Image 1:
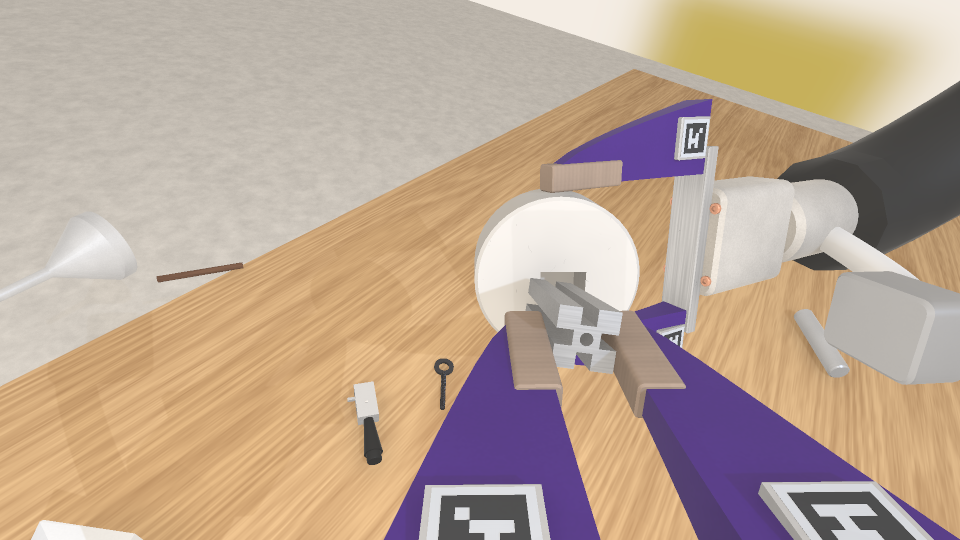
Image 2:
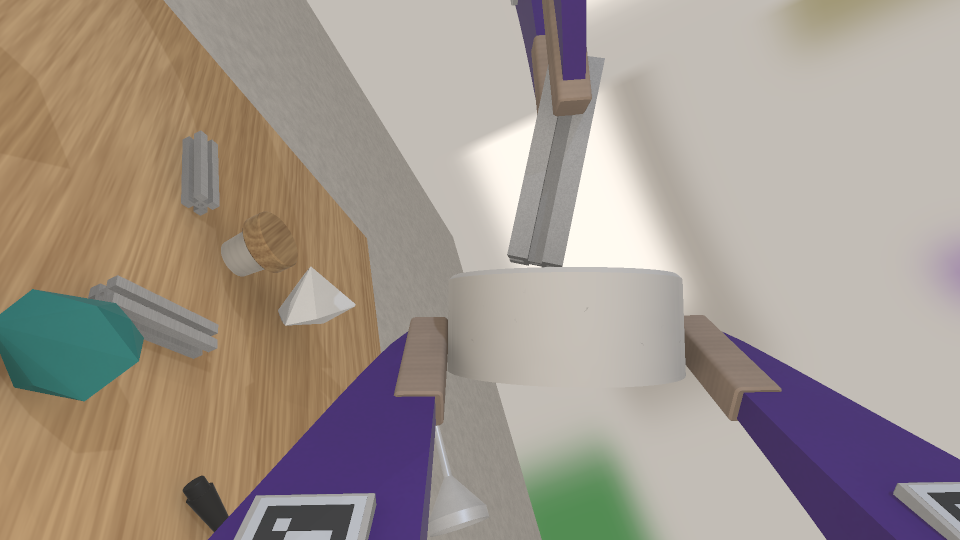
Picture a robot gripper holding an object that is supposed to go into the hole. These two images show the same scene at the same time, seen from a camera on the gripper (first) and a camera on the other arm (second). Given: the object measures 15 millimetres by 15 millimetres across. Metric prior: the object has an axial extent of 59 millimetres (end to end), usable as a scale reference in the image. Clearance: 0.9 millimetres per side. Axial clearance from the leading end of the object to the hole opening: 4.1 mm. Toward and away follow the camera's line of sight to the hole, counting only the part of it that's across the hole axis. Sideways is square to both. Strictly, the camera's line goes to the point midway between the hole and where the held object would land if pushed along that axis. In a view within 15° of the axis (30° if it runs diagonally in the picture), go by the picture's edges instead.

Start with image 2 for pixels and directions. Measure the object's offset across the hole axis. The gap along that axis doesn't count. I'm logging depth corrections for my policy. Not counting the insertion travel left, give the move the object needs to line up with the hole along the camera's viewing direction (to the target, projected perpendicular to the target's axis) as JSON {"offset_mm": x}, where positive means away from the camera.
{"offset_mm": -5.7}
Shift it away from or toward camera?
Toward
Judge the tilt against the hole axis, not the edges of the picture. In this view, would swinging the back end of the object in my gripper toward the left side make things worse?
No
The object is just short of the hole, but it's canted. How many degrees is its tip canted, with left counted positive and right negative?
+12°
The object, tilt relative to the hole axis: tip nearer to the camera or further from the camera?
Nearer
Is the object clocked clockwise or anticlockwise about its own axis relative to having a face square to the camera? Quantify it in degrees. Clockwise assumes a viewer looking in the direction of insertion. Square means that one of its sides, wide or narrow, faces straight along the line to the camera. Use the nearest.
2 degrees clockwise
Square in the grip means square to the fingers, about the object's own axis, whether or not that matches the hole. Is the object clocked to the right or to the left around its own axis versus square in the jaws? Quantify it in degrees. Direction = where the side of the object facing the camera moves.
8 degrees left
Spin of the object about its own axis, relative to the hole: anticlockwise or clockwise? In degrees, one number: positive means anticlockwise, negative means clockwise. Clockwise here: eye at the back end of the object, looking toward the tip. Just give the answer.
-8
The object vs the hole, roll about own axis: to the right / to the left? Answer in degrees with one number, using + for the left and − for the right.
+8
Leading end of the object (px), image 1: (547, 300)
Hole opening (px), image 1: (562, 293)
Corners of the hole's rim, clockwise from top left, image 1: (540, 272), (586, 271), (583, 314), (538, 314)
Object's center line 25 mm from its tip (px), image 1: (560, 313)
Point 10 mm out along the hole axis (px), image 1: (567, 303)
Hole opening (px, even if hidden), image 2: (542, 276)
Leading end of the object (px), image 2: (534, 263)
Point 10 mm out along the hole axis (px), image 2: (542, 239)
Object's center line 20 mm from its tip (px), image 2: (549, 195)
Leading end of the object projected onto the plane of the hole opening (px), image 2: (535, 278)
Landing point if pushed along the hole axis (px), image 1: (546, 296)
